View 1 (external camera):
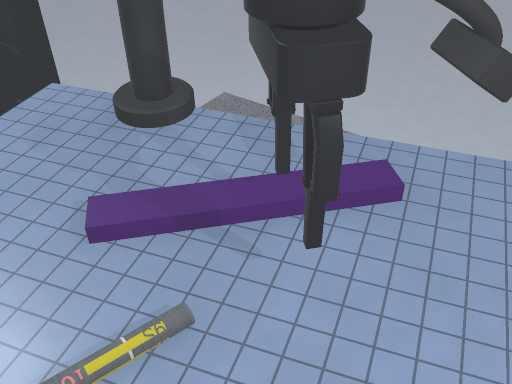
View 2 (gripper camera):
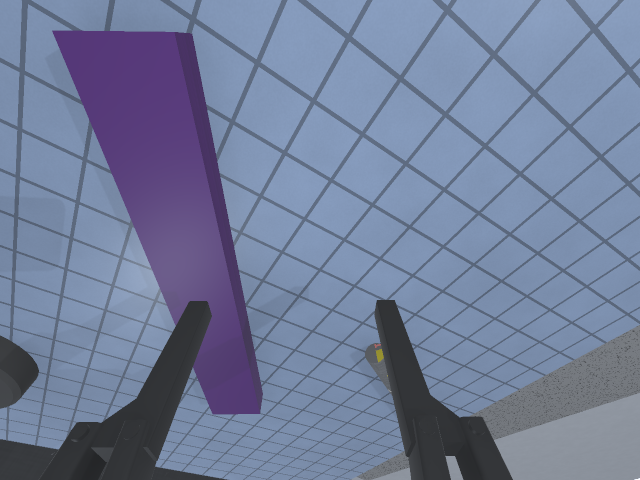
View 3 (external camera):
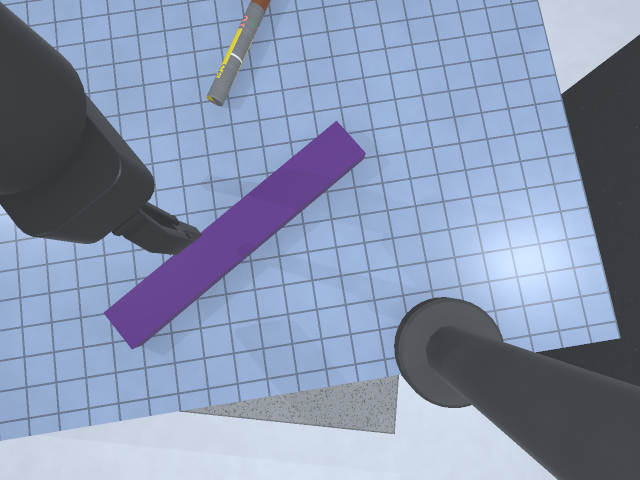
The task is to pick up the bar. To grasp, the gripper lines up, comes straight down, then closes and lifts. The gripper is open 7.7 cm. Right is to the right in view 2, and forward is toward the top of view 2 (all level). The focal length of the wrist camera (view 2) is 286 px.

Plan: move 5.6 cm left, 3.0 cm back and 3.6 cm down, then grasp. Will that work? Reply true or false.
true

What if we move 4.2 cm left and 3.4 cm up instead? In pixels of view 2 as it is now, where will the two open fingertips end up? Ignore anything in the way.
(65, 381) and (277, 379)

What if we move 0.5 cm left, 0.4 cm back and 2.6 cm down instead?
(215, 278) and (356, 277)

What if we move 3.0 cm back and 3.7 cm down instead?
(237, 297) and (360, 296)

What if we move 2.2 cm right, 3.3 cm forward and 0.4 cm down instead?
(249, 245) and (434, 244)

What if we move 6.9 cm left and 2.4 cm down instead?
(92, 276) and (238, 275)
